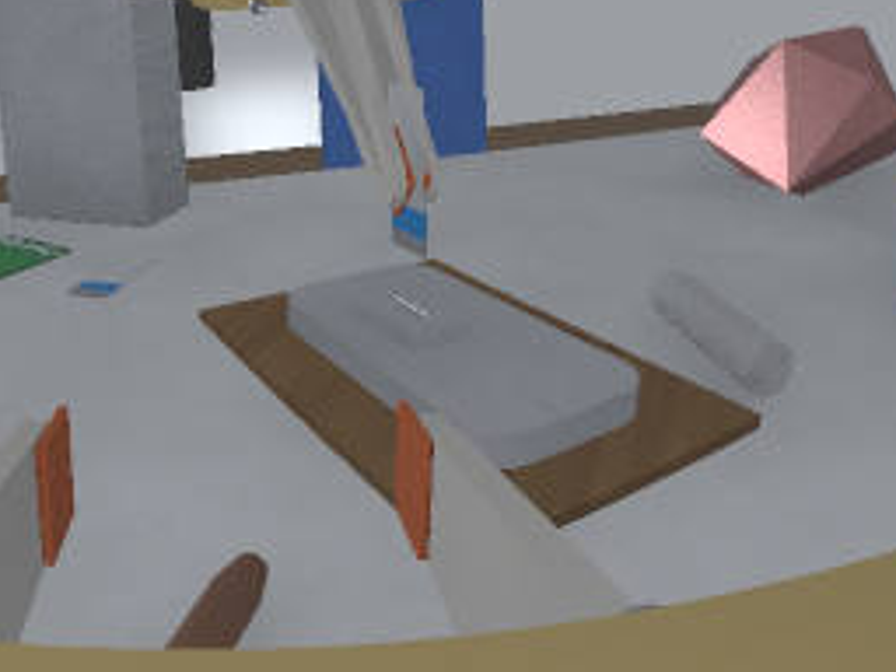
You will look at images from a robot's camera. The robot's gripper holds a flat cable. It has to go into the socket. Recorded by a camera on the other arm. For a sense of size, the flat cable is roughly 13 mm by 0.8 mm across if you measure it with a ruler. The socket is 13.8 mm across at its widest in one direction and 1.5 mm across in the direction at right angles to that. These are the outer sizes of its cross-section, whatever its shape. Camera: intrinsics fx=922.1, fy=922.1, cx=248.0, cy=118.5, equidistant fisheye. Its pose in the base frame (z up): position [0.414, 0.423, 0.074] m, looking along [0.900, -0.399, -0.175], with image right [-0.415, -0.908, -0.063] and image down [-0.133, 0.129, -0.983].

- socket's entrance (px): [409, 308]
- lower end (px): [409, 249]
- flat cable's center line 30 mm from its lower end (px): [406, 114]
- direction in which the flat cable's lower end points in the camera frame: [0.06, 0.98, 0.18]
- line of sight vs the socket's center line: 67.8°
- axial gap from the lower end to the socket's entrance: 14.7 mm
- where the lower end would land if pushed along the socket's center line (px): [410, 311]
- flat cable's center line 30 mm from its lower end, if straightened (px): [405, 114]
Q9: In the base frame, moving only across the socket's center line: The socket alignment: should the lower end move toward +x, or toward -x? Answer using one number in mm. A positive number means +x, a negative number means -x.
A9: 1.9
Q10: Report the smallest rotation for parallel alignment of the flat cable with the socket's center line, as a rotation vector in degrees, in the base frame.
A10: [0, 0, 0]
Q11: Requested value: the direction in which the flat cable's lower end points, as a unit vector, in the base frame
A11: [0.00, 0.00, -1.00]
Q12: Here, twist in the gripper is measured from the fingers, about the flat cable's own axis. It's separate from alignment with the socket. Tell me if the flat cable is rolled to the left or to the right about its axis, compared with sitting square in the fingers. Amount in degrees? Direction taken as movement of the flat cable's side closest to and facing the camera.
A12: Unclear from this view: somewhere between 14.0° left and 15.0° right. A closer look or another angle would help.
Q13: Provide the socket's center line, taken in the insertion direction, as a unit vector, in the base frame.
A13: [0.00, 0.00, -1.00]
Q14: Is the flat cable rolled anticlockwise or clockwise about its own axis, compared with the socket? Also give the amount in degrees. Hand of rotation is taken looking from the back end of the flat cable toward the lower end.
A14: Unclear from this view: somewhere between 10.0° clockwise and 18.0° anticlockwise. I'd look again from closer, or from another side.
